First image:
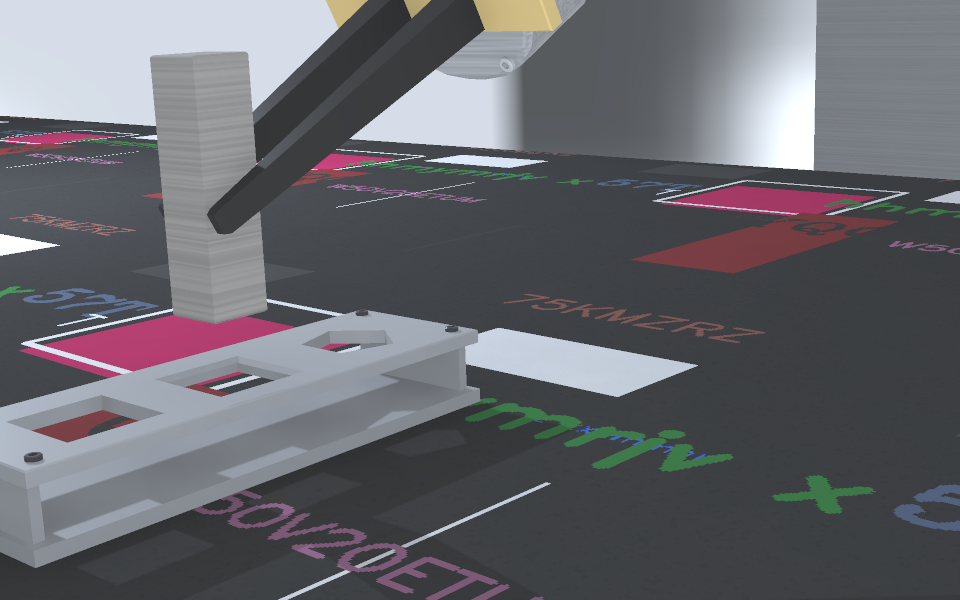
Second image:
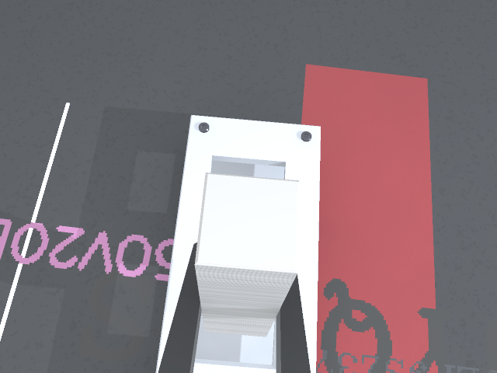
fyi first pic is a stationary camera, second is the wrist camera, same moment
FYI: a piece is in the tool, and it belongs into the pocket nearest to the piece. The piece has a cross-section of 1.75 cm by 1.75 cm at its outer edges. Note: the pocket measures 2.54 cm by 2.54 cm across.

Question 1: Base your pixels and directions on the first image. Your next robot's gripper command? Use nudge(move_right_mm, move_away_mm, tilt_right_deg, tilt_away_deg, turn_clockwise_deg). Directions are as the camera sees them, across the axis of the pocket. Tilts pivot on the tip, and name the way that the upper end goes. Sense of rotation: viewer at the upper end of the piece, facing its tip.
nudge(1.1, 0.8, 0, 0, 0)
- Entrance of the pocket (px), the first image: x=229, y=375
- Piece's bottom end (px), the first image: x=220, y=313
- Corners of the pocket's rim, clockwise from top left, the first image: x=161, y=378, x=236, y=357, x=297, y=371, x=221, y=394
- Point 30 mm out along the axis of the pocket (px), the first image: x=221, y=265
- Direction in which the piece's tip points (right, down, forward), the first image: [0.04, 0.98, 0.22]
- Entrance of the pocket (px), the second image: x=235, y=319
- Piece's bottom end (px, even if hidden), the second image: x=238, y=304
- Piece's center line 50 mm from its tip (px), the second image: x=245, y=251
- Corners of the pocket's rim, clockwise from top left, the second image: x=200, y=277, x=277, y=283, x=273, y=364, x=191, y=357
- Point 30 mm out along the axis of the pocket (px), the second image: x=238, y=299
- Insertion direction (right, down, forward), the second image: [-0.05, 0.41, 0.91]
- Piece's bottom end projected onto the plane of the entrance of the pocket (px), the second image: x=236, y=315
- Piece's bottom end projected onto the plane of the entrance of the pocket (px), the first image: x=225, y=376
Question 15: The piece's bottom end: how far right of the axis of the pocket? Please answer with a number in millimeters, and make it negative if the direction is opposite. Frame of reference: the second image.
+0.2
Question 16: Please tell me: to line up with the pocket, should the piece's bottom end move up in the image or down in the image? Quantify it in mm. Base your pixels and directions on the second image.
Down, 1.3 mm
